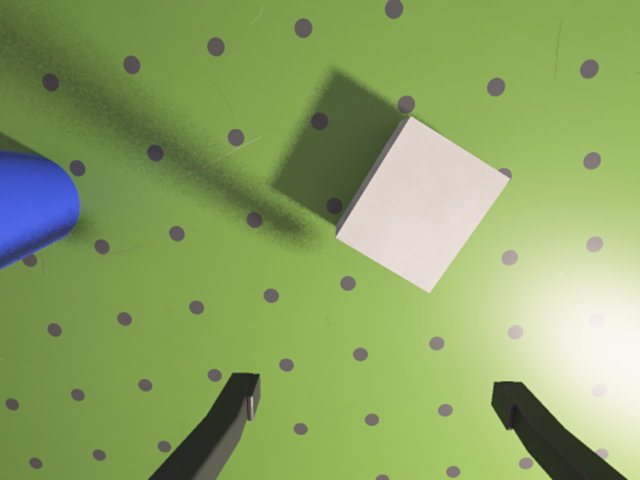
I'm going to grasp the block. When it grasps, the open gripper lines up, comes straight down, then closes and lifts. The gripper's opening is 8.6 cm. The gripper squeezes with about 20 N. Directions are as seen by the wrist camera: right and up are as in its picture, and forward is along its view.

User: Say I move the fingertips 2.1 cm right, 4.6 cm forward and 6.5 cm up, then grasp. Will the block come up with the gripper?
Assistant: Yes.

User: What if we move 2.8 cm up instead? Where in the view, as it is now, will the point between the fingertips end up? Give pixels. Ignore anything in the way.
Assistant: (374, 314)

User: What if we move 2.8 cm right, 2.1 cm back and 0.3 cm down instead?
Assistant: (471, 423)

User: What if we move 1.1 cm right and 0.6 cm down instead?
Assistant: (405, 404)

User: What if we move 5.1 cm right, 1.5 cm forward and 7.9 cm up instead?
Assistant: (494, 182)
